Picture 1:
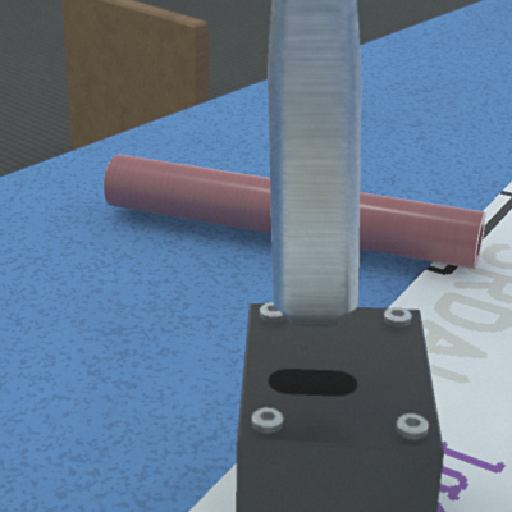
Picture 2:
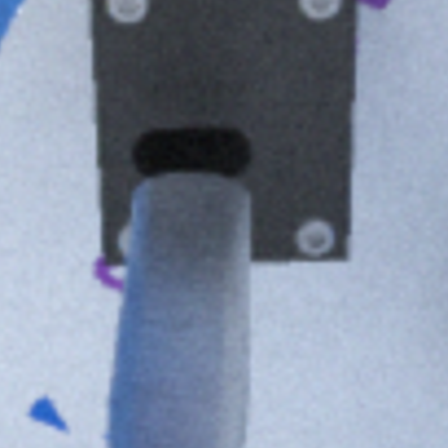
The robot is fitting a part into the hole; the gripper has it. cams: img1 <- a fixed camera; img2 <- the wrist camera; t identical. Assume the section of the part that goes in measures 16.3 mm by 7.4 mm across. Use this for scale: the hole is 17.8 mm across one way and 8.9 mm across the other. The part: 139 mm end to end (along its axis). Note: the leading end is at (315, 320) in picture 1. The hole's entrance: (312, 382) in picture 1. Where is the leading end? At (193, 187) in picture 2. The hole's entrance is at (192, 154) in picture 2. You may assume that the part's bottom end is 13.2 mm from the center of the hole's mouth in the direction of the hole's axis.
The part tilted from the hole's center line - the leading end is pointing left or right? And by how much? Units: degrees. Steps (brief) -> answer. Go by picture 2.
Leading end at (193, 187)
50 mm back along its center line: (178, 407)
If it were straight, that would be at (198, 406)
The difference has a component of 20.1 px left
At about 8.69 px/mm, that's 20.1 / 8.69 = 2.3 mm
Its rear end leans asin(2.3 / 50) = 3° that way, so its leading end points right
Answer: right, 3°

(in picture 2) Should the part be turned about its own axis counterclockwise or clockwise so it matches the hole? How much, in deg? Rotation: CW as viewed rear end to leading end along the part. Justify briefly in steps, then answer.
Across its leading end, its midline runs from (158, 186) to (227, 189)
Matched to the hole, that would run from (158, 187) to (227, 187)
So it's rolled about 2° clockwise
Answer: counterclockwise, 2°

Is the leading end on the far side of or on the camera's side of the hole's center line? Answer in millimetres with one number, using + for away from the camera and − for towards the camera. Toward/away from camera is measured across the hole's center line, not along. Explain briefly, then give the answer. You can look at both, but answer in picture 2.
Picture 2: leading end at (193, 187), hole at (192, 154)
Picture 1: leading end at (315, 320), hole at (312, 382)
Let g be the gap along the axis, d the offset away from picture 2's camera, and s the offset to the right in picture 2
s ≈ 0.0 mm
In picture 2 it looks 4.6 mm out along the axis: 0.48 g + 0.88 d = 4.6
In picture 1 it looks 11.9 mm out along the axis: 0.82 g - 0.57 d + 0.02 s = 11.9
Solving: g = 13.2 mm, d = -1.9 mm
Answer: -1.9
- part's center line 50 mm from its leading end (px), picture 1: (314, 75)
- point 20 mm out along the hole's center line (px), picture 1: (317, 295)
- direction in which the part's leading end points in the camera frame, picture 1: [0.04, 0.88, 0.47]
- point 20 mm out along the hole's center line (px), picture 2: (193, 225)
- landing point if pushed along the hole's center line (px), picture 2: (191, 142)
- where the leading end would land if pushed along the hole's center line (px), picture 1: (312, 376)
